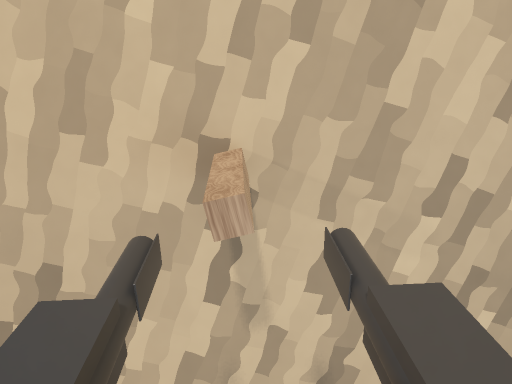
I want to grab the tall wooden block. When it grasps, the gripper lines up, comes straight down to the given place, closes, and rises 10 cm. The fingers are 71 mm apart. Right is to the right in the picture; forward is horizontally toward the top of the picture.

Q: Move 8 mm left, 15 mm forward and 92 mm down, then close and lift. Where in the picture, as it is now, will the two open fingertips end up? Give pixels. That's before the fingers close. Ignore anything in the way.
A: [174, 161] and [282, 157]

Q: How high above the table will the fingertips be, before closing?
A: 70 mm

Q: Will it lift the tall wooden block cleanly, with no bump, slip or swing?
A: No.
